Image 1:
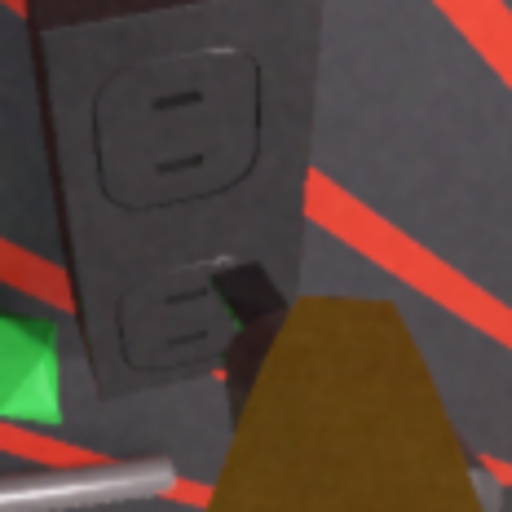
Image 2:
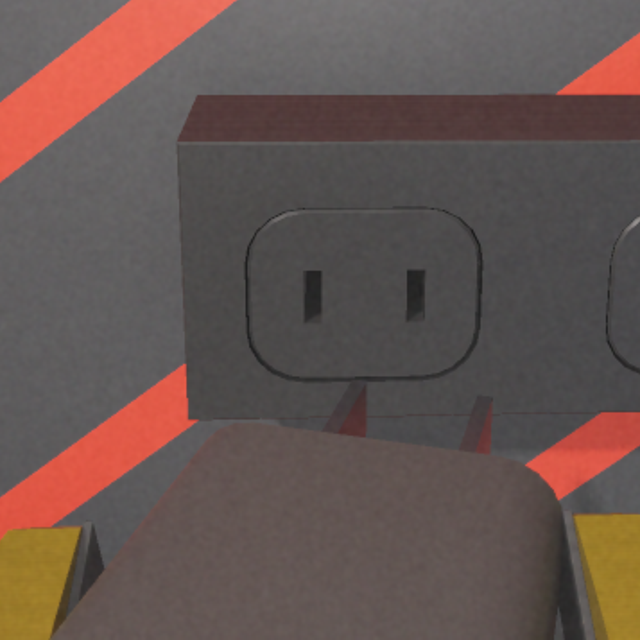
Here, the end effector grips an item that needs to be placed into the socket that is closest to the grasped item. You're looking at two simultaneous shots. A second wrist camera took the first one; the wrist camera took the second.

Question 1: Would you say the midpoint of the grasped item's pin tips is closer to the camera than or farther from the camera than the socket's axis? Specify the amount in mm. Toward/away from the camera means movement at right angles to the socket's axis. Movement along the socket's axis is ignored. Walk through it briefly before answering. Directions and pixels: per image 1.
Image 1: leading end at (238, 310), socket at (178, 133)
Image 2: leading end at (421, 415), socket at (364, 296)
Let g be the gap along the axis, d the offset away from image 1's camera, and s the offset to the right in image 1
s ≈ -1.3 mm
In image 1 it looks 23.2 mm out along the axis: 0.74 g + 0.67 d = 23.2
In image 2 it looks 4.9 mm across the axis (right is positive): 0.99 d - 0.15 s = 4.9
Solving: g = 27.0 mm, d = 4.8 mm
Answer: Farther, 4.8 mm
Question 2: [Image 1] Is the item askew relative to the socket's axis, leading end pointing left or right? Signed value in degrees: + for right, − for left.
-7
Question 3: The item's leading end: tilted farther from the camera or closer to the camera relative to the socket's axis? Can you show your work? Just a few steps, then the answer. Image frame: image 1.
If it were straight, the item would be seen about 58° from end-on
It's seen about 43° from end-on
Its rear end leans 58 - 43 = 15° closer to the camera, so its leading end points farther from the camera
Answer: Farther
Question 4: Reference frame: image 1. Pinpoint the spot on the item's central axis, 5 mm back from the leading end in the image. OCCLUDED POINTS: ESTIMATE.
(252, 334)
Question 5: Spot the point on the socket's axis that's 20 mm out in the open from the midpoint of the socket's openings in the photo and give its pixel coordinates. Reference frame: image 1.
(222, 244)
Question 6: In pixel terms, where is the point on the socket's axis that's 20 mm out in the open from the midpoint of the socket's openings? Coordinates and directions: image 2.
(370, 379)
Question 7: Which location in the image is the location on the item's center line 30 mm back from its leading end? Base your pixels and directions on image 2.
(338, 607)
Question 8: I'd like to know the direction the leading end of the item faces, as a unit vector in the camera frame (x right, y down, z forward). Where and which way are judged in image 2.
[0.23, -0.21, 0.95]
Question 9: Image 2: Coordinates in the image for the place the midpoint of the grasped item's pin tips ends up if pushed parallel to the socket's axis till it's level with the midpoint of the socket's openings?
(404, 297)
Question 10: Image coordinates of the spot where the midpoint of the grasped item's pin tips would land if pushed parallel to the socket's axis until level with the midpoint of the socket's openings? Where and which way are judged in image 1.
(178, 158)
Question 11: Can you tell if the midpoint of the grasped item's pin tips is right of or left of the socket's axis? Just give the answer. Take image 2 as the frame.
Right
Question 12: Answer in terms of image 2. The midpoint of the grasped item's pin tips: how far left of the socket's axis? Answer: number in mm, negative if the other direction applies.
-4.9
